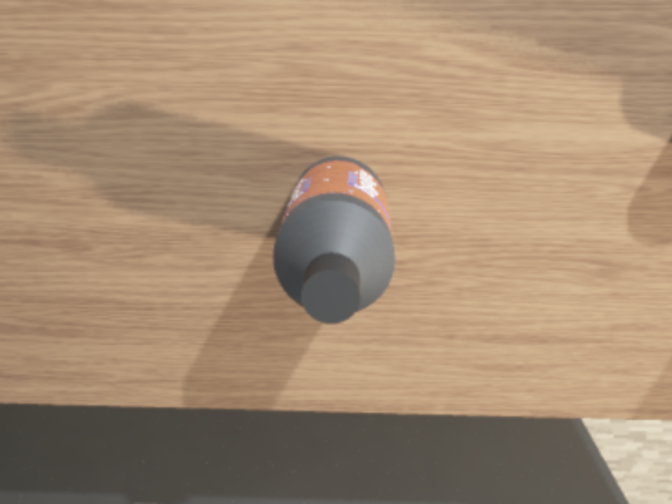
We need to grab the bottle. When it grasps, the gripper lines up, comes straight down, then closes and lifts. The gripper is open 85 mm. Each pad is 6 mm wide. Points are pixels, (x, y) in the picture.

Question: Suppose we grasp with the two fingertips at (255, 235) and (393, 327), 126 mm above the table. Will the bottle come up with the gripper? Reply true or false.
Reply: true
